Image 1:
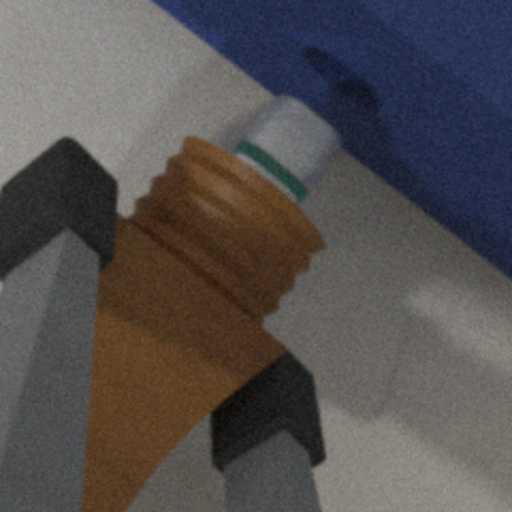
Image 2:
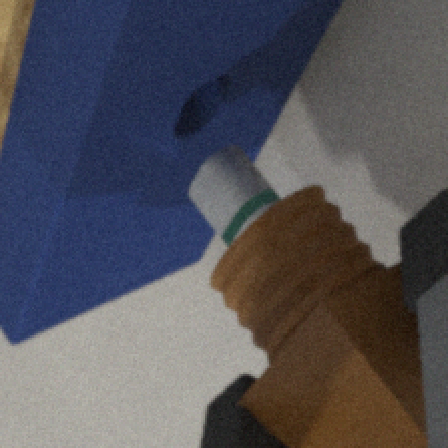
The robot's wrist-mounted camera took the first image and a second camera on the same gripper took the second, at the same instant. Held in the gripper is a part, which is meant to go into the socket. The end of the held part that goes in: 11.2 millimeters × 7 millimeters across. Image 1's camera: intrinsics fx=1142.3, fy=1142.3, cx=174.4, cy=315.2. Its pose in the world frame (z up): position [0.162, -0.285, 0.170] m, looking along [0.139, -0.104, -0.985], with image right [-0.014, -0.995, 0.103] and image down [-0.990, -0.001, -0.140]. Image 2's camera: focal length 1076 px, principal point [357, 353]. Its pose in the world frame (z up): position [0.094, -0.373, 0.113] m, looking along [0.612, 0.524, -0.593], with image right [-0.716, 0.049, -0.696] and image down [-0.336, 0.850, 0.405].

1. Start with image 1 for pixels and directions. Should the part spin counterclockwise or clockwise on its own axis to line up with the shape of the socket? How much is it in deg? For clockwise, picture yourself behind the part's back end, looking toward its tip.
counterclockwise, 6°
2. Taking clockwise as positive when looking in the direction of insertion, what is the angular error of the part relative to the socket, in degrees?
6°
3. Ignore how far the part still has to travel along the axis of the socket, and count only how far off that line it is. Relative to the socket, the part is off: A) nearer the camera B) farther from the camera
A
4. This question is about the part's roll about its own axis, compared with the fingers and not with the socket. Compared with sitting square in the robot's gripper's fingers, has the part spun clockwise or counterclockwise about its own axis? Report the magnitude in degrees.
counterclockwise, 22°
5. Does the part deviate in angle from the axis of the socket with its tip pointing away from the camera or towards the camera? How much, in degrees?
towards, 1°
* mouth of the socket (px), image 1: [342, 81]
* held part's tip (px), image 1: [310, 121]
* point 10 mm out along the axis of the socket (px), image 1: [299, 136]
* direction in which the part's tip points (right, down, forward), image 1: [0.60, -0.78, 0.16]
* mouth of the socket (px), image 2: [204, 108]
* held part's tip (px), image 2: [213, 170]
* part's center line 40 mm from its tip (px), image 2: [389, 397]
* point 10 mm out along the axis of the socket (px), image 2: [245, 161]
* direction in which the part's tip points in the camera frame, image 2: [-0.61, -0.78, 0.15]
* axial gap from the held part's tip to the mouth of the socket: 9.5 mm
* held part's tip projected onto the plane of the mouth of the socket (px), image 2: [174, 118]
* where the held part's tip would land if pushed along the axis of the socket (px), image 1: [352, 67]
